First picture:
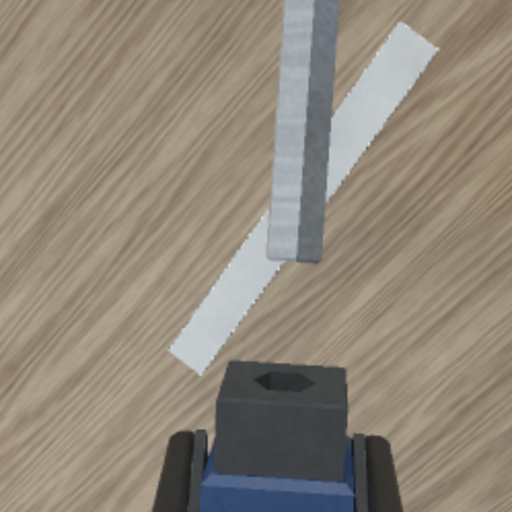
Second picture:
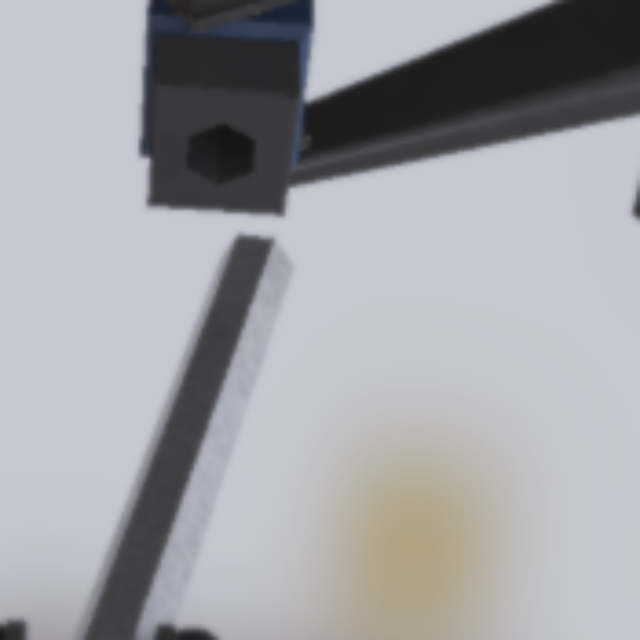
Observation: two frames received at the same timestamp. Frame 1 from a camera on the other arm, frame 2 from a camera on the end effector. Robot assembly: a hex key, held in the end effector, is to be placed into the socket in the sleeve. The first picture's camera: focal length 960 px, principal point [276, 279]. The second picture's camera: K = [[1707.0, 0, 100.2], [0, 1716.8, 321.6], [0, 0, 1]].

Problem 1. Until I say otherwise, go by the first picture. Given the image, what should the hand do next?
Tilt the hex key's tail end 13 degrees toward the camera, pivoting on its leading end. Twist it 23 degrees counterclockwise, as seen from its tail end. Shift the hex key 4.3 mm away from the camera. Then guide it straight in.
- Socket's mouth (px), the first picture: [284, 381]
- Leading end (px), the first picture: [293, 262]
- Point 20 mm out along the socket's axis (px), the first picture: [292, 238]
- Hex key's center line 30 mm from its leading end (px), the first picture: [309, 27]
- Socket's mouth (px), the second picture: [221, 154]
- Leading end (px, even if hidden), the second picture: [258, 259]
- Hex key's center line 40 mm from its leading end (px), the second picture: [156, 541]
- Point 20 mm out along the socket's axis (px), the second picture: [216, 272]
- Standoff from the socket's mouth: 17.8 mm
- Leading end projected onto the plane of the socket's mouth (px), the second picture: [259, 154]
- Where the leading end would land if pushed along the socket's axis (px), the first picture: [286, 392]
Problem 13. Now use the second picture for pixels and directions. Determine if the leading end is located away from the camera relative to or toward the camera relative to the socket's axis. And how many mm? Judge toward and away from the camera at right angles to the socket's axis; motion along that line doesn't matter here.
Toward, 0.1 mm
